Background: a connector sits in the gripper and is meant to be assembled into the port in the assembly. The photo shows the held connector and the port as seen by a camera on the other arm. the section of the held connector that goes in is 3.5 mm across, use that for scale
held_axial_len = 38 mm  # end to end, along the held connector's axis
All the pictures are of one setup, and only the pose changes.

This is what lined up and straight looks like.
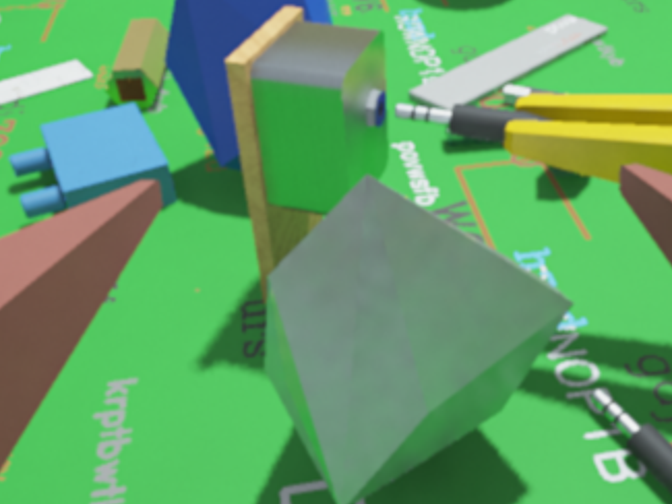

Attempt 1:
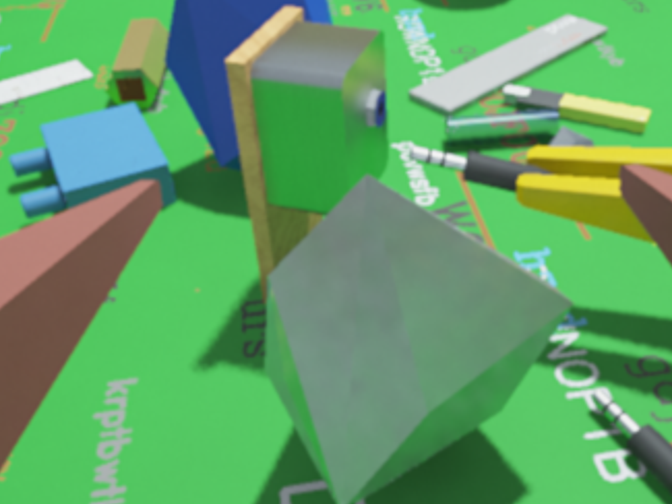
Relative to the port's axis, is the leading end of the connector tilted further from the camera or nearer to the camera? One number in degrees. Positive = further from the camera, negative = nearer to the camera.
-18
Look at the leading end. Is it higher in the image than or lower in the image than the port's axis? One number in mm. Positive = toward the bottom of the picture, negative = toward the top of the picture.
9.4
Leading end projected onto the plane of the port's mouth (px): [379, 148]

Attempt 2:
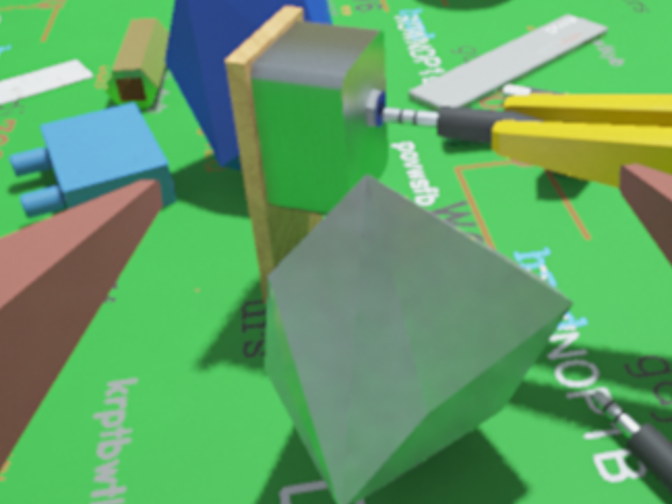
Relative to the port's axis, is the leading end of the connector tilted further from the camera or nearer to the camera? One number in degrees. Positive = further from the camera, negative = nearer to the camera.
3
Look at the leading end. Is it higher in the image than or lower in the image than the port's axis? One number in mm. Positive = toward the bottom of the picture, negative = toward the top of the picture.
1.3
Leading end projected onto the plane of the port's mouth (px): [376, 114]

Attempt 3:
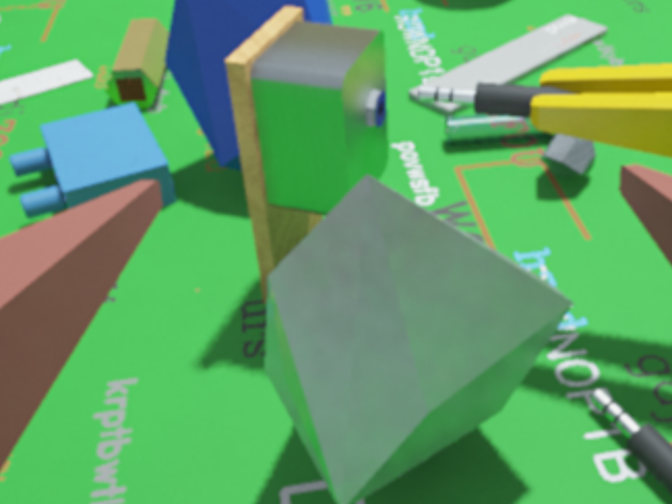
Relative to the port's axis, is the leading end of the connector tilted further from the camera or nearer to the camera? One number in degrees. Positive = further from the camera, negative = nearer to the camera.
1
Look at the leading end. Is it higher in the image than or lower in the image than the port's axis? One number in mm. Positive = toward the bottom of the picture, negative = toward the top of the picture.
-4.9
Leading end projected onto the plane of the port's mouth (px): [384, 88]

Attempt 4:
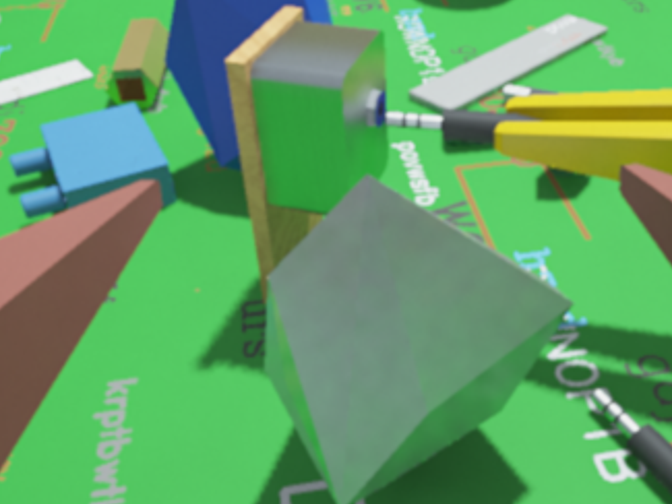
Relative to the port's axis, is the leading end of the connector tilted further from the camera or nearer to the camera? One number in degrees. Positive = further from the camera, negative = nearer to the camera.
-5
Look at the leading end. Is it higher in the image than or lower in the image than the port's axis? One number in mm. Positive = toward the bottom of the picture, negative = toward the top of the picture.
2.3
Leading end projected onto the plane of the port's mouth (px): [381, 118]

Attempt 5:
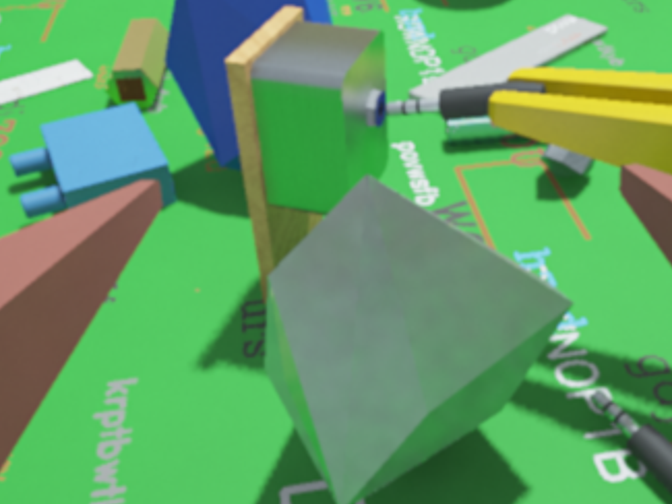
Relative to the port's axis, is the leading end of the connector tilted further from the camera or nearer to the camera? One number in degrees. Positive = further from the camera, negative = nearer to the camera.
6
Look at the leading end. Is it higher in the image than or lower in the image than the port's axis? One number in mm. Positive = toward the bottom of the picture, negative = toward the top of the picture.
0.0
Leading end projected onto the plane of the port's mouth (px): [380, 109]

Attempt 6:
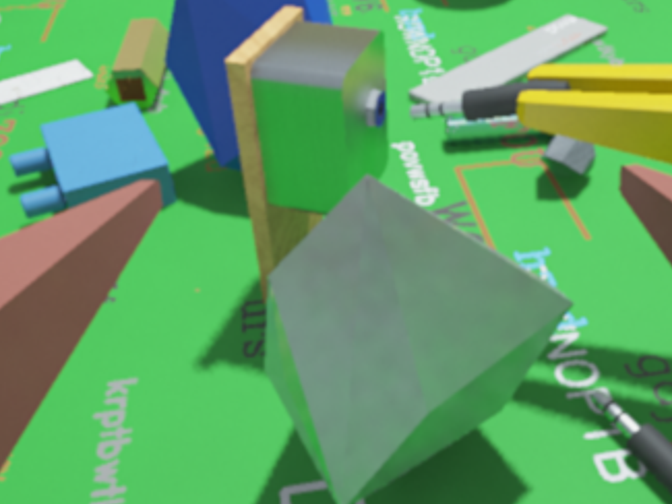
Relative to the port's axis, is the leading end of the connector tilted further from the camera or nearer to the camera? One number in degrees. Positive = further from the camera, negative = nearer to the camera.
10
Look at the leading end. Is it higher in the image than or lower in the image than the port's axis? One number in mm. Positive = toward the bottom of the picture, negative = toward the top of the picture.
0.0
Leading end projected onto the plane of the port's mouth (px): [380, 109]

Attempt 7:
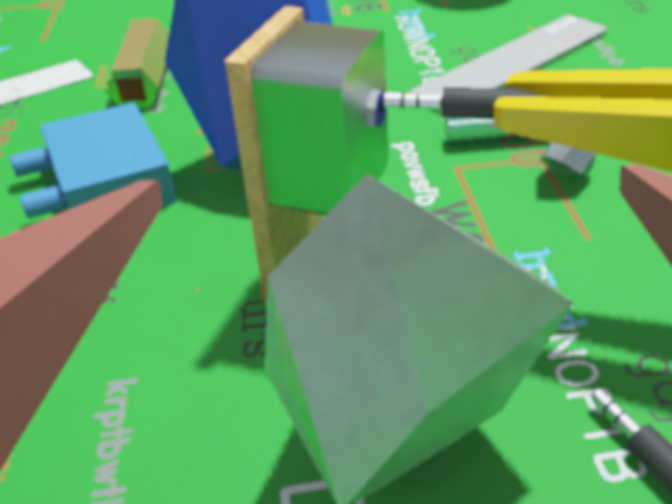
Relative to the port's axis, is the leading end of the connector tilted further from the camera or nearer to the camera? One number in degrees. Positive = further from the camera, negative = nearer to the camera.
-11
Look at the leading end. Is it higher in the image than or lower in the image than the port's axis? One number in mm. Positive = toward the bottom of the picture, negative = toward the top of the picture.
-2.2
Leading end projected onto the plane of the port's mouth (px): [381, 99]
